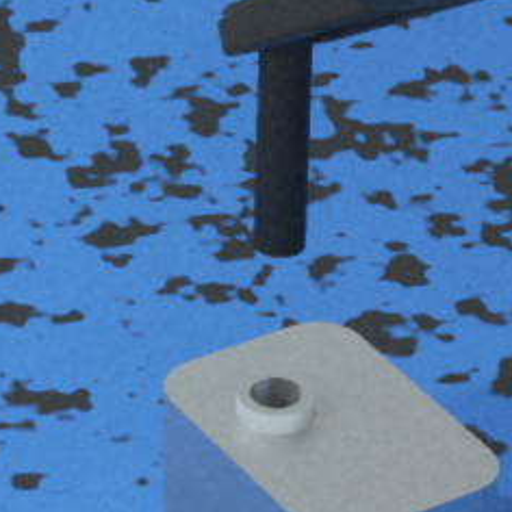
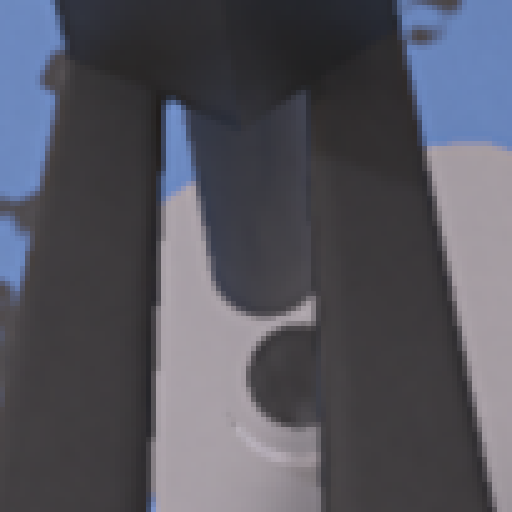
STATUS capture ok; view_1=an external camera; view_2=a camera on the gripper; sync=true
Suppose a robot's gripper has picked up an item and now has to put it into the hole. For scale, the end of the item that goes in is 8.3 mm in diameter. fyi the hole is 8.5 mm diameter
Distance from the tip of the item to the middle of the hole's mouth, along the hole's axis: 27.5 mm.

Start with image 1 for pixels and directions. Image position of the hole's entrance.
(276, 392)
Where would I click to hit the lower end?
(279, 247)
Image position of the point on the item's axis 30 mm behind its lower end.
(284, 74)
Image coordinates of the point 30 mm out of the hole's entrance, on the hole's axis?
(279, 233)
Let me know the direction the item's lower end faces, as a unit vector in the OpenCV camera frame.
[0.00, 0.91, 0.41]
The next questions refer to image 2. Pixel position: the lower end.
(266, 265)
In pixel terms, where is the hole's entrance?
(299, 375)
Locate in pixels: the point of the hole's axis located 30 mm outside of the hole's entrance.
(262, 253)
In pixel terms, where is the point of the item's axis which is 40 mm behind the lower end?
(234, 16)
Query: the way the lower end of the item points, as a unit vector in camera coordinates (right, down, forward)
[0.06, 0.58, 0.81]
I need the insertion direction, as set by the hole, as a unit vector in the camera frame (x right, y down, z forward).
[0.10, 0.53, 0.84]
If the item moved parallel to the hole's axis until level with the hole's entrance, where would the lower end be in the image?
(299, 375)
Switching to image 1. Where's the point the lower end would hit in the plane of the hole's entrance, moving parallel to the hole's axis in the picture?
(276, 393)
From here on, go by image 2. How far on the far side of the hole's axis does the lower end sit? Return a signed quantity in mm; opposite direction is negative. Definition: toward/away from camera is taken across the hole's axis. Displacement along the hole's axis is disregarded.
-0.1
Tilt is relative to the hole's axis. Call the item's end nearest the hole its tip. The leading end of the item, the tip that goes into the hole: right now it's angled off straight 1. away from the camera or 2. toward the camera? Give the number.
2
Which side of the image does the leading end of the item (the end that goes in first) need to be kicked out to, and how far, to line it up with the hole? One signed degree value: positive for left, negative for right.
-4°
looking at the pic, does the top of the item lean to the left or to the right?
right
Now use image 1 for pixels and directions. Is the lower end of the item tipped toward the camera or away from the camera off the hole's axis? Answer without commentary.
toward
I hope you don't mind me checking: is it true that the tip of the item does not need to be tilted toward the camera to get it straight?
Yes
